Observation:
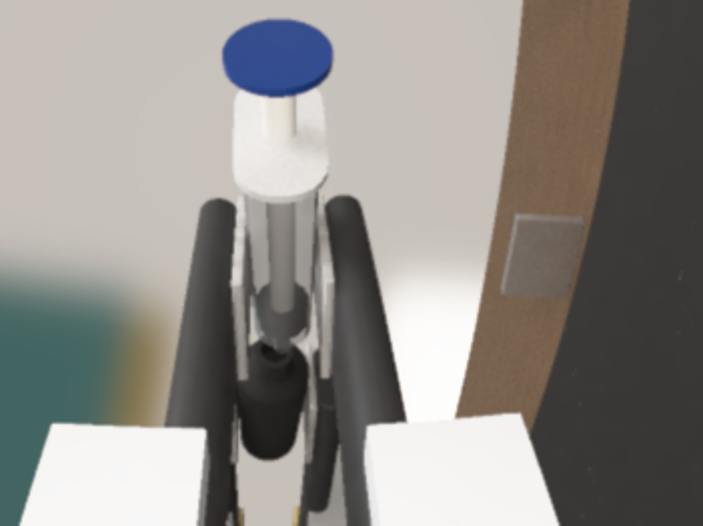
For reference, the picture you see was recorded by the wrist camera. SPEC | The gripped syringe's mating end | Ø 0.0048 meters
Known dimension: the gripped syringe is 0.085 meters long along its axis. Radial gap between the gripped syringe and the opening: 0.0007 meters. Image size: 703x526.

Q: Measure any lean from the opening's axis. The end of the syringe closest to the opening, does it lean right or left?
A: It leans right.
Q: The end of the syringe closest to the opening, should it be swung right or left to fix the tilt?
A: It should be swung left.
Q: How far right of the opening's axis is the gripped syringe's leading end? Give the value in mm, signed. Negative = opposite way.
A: +2
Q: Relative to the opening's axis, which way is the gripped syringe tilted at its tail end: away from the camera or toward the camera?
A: away
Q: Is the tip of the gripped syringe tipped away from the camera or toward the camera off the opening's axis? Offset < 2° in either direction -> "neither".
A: toward
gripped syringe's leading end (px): (283, 346)
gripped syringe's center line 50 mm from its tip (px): (281, 213)
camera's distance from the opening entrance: 16.1 cm
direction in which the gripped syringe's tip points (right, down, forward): [0.06, 0.68, 0.74]
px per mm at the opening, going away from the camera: 4.0
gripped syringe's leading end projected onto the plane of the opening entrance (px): (282, 349)
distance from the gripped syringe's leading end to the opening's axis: 2 mm
